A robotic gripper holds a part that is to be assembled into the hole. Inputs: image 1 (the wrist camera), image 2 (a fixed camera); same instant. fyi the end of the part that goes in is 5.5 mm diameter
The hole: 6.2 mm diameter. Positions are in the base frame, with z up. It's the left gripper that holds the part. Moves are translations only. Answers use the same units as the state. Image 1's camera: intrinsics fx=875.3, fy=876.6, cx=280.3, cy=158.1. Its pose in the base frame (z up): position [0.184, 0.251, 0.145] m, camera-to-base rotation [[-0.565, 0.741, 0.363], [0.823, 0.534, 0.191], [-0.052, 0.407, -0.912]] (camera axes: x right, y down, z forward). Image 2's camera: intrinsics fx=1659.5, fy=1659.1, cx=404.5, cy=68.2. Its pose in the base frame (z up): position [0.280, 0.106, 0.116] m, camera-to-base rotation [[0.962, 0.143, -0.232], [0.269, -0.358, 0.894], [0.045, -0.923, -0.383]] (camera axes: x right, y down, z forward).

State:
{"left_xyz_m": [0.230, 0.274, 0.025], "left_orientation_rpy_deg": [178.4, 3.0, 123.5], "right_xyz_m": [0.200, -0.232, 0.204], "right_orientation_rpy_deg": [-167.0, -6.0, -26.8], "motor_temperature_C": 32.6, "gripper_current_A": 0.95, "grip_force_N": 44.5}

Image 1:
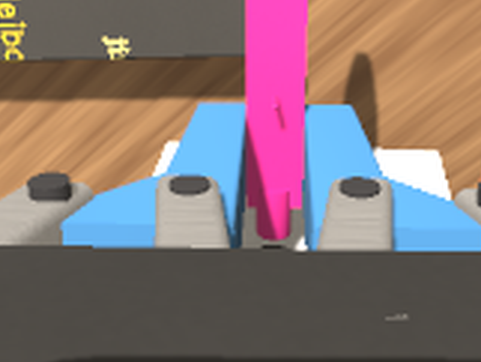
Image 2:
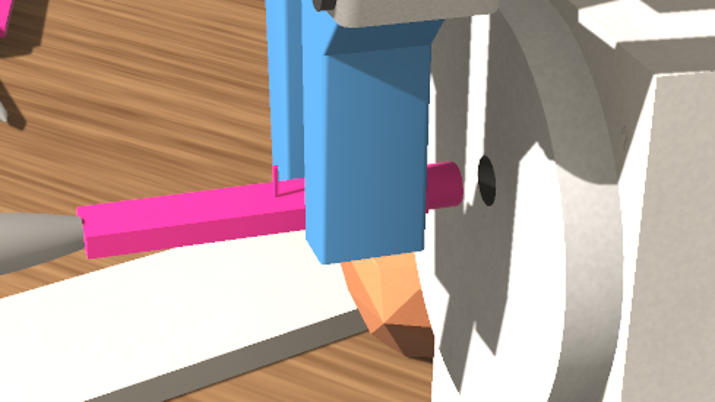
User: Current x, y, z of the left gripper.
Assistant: [0.230, 0.274, 0.025]
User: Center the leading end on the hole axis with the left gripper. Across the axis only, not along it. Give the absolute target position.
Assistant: [0.230, 0.274, 0.025]
